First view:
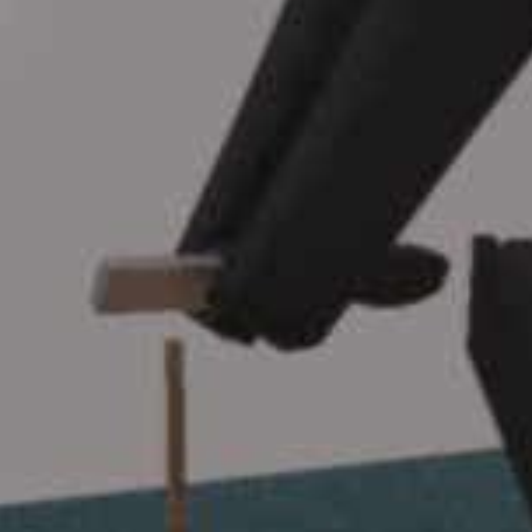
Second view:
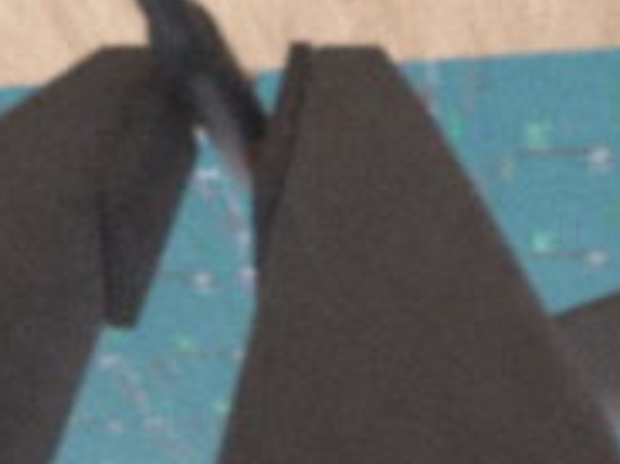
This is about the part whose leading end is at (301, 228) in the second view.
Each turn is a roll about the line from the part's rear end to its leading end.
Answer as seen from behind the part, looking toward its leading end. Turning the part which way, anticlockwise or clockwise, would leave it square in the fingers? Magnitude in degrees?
31 degrees clockwise
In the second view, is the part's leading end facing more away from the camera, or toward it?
away
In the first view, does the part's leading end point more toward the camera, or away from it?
toward
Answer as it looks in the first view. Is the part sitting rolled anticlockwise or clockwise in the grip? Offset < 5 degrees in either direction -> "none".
clockwise
